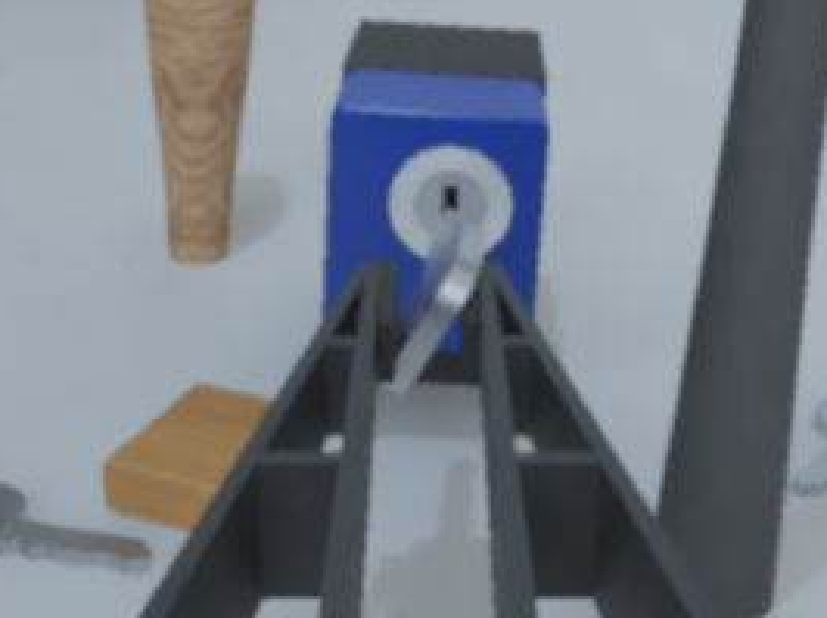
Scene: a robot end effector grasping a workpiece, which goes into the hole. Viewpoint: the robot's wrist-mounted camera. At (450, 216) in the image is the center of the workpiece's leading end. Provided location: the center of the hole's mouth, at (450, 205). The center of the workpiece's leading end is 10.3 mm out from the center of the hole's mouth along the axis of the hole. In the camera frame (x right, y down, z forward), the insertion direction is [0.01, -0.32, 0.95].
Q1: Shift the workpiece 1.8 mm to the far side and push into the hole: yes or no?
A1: No. Swing the workpiece's rear end 3° right, pivoting on its tip. Roll it 27° counterclockwise, as seen from its rear end. Then make that move, and slide it straight in.
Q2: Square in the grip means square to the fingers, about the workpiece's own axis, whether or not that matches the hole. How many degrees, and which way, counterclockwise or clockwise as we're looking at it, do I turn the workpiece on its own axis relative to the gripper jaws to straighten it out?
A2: 30 degrees counterclockwise
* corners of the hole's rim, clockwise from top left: (443, 185), (459, 186), (456, 226), (441, 225)
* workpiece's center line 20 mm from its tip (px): (440, 262)
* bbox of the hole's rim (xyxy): [441, 185, 459, 226]
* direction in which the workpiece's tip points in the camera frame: [0.06, -0.32, 0.94]
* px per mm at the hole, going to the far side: 5.4
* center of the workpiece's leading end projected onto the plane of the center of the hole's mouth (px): (451, 196)
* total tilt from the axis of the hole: 3°
